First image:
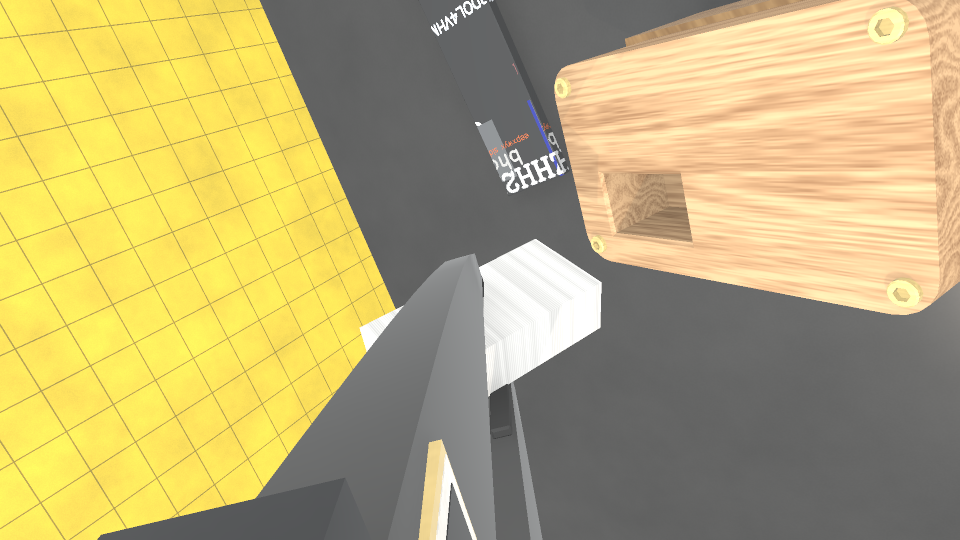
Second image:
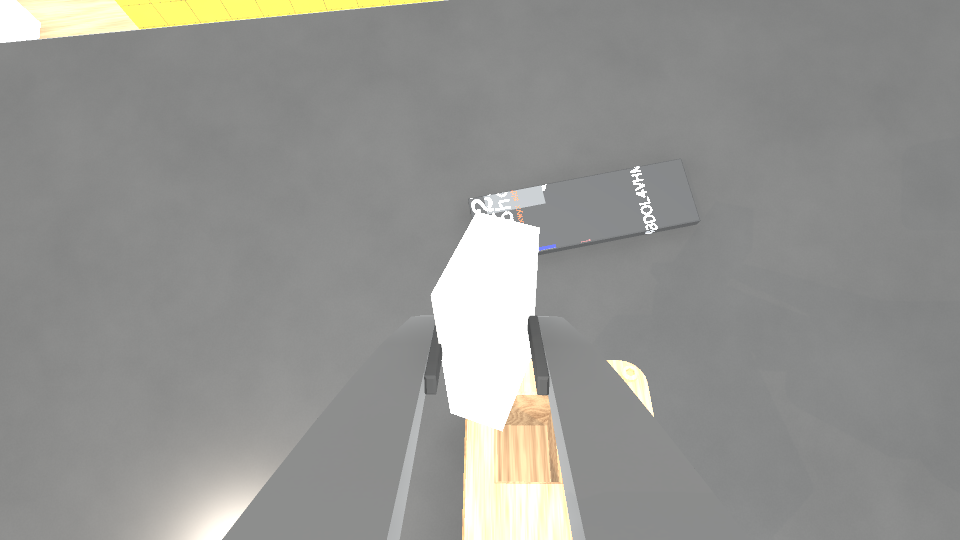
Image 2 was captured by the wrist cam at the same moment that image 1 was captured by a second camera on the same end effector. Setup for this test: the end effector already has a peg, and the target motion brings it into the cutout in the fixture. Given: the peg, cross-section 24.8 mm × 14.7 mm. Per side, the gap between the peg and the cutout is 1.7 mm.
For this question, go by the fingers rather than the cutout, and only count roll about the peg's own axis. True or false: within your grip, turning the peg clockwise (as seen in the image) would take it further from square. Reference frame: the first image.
True
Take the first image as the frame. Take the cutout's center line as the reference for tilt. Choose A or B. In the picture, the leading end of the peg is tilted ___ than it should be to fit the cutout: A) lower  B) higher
B
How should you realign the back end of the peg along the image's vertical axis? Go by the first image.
Tilt it up
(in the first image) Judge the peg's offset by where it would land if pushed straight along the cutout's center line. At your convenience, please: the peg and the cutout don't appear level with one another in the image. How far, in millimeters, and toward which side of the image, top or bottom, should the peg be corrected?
Toward the top, 9 mm
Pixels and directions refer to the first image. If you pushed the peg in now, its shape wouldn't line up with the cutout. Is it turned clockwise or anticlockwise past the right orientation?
It's turned clockwise past it.
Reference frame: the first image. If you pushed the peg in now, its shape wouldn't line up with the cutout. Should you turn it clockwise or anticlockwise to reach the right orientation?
Turn it anticlockwise.
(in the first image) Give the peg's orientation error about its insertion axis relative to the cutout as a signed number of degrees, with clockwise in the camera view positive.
21°
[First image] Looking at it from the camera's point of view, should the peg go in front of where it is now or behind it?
front
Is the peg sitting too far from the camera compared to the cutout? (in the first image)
Yes
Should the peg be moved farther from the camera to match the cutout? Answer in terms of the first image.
No
